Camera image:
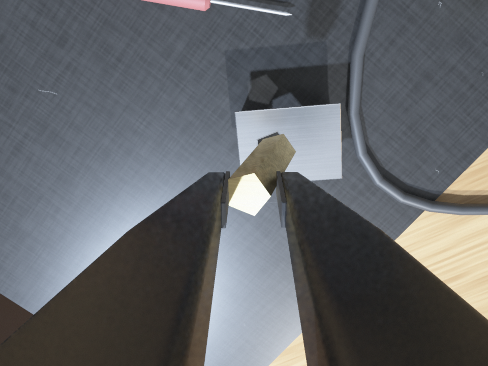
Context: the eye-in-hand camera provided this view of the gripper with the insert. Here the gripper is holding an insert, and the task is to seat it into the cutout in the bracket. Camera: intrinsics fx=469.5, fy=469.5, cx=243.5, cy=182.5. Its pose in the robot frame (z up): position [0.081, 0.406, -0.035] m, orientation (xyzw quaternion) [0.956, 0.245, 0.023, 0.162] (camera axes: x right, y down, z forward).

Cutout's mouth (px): (272, 149)
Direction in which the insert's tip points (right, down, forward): [0.26, -0.34, 0.90]
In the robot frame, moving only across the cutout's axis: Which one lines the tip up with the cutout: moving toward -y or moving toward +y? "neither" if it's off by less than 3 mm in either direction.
-y
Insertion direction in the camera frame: [0.04, -0.32, 0.95]
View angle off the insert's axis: 20 degrees
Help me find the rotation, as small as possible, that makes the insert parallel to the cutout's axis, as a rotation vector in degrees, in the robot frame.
[-8, 11, 0]
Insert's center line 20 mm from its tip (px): (267, 165)
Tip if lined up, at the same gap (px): (274, 173)
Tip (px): (277, 150)
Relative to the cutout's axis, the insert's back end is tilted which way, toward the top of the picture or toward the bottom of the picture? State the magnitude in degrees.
2 degrees down
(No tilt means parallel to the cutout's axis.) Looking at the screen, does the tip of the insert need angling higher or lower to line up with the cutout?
Lower
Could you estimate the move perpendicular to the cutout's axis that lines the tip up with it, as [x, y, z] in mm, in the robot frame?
[3.8, -8.9, 0.0]
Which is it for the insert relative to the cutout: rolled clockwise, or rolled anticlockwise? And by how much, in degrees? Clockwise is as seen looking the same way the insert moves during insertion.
4 degrees clockwise
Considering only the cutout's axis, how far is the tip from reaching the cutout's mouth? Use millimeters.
Can't tell exactly when looking along the axis: roughly 22 to 47 mm. A side view would settle it.
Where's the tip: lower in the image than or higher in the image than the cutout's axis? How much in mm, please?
9.6 mm higher
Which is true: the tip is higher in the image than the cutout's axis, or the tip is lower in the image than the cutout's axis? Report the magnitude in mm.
9.6 mm higher
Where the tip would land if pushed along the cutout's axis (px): (275, 130)
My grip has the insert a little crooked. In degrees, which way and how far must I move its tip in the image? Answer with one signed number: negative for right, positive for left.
13°
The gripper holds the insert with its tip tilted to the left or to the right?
The tip is tilted to the right.
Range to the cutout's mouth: 23.1 cm
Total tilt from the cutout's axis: 13 degrees
